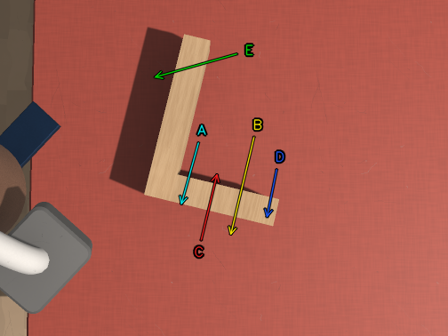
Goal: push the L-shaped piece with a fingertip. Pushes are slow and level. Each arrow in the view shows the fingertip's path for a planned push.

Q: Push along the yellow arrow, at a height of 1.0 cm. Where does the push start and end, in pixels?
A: From (254, 136) to (230, 234)

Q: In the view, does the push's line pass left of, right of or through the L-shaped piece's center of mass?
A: Right of it

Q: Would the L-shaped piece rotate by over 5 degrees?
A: Yes
